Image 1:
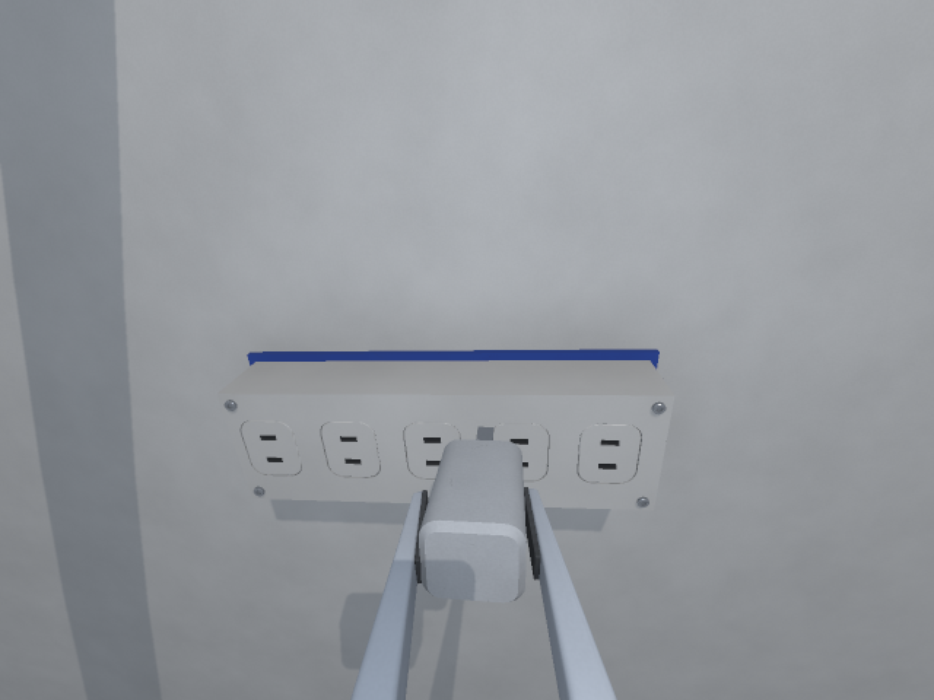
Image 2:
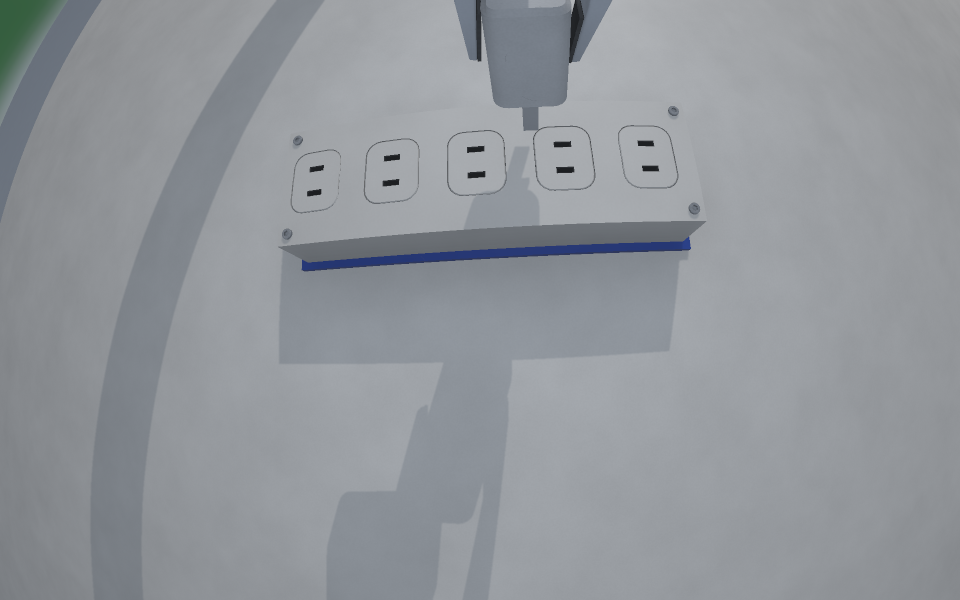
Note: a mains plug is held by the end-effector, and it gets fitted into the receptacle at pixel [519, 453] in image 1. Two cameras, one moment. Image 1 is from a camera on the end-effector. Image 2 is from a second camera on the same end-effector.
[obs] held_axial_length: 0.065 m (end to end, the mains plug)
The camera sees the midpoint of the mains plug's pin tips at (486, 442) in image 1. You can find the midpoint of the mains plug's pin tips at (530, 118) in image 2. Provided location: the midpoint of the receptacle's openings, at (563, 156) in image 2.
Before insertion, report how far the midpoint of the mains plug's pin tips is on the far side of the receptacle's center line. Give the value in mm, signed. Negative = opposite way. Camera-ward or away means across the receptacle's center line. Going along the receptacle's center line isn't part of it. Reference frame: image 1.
-14
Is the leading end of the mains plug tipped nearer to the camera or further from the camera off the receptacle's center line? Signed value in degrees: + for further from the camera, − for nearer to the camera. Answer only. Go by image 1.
8
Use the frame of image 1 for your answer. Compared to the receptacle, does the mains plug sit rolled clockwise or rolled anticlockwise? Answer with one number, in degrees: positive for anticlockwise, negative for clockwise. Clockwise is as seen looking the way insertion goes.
-1
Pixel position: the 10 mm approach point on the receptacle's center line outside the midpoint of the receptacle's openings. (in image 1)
(519, 468)
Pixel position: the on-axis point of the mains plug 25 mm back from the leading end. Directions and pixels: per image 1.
(481, 478)
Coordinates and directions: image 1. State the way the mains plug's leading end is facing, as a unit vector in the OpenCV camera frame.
[0.10, -0.28, 0.96]
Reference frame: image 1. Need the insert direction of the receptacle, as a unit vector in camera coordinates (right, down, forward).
[0.09, -0.41, 0.91]
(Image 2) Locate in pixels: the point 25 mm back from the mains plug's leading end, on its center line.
(528, 76)
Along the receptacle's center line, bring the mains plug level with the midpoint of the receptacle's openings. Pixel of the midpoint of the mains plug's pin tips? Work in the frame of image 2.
(530, 131)
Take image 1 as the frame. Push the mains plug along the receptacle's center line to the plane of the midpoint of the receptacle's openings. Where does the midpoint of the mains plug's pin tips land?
(487, 426)
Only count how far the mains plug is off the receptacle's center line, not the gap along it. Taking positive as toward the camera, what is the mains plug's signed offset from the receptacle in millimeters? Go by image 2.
-12 mm
